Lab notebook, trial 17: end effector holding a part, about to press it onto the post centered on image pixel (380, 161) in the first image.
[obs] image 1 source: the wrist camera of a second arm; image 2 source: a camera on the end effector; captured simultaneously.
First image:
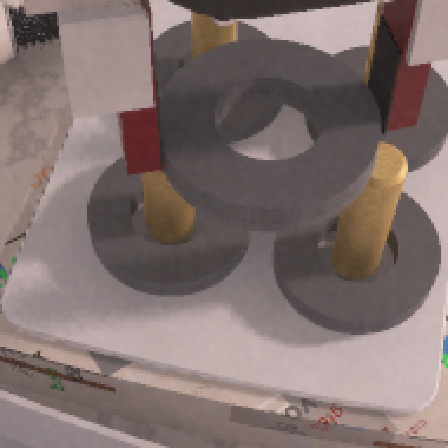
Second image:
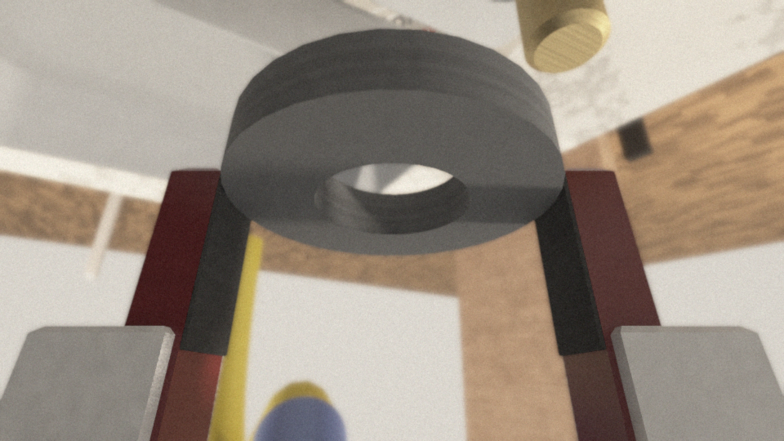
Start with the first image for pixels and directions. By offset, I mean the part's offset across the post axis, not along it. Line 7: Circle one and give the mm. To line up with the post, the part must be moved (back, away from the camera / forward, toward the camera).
Back, away from the camera, 18.3 mm
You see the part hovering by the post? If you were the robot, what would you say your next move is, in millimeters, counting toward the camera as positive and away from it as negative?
-18.3 mm
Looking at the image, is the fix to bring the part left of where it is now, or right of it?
The fix is to bring it right.
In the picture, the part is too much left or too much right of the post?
Too much left
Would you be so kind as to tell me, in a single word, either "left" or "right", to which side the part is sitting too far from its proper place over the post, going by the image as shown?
left
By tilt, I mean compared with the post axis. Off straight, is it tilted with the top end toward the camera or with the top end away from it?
Top away
